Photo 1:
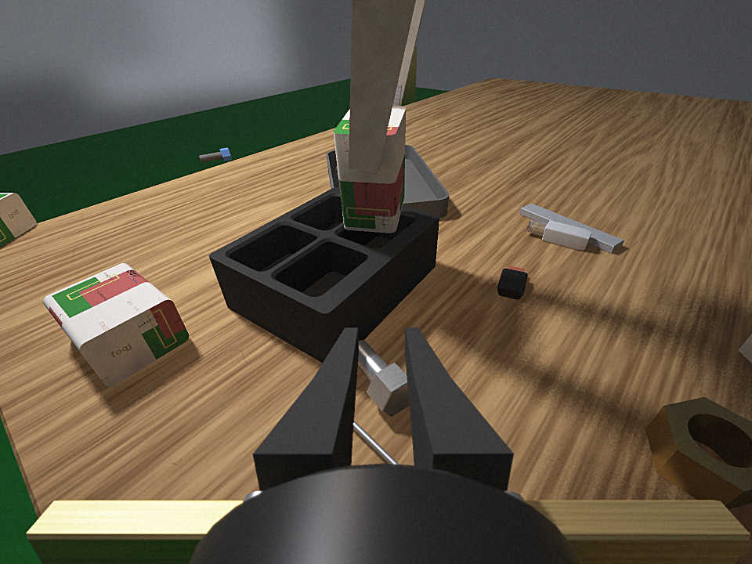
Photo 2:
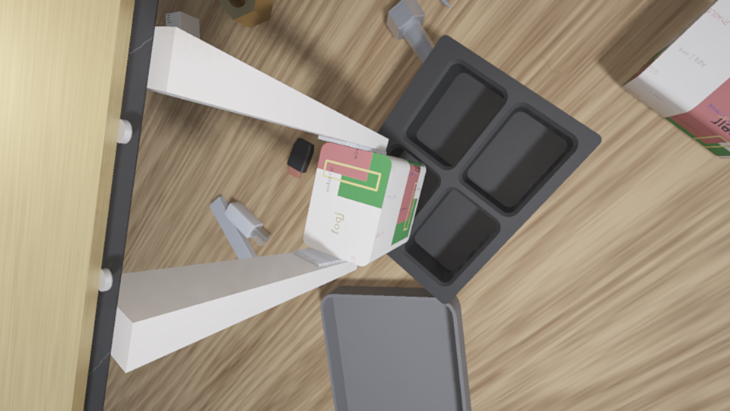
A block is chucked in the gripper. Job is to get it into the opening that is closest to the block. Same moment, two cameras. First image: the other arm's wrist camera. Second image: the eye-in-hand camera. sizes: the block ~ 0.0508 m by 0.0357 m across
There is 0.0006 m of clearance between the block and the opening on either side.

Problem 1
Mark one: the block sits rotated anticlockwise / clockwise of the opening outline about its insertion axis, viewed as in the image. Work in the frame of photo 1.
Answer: anticlockwise

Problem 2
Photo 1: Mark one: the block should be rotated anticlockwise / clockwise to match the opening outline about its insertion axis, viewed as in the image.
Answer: clockwise

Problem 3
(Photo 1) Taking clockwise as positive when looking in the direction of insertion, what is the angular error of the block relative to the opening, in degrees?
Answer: -24°

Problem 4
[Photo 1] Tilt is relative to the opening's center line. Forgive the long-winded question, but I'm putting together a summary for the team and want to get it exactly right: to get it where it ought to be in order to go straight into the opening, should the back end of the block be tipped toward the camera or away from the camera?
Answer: Away

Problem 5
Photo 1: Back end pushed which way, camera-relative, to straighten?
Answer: Away from the camera.

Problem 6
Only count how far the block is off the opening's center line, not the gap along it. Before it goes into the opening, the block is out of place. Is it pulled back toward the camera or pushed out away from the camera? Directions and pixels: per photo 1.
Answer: Pushed out

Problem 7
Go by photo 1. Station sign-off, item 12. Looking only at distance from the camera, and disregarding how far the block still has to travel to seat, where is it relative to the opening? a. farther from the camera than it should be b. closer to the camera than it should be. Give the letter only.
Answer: a

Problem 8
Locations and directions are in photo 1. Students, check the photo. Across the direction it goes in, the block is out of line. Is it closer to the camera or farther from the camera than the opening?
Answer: Farther
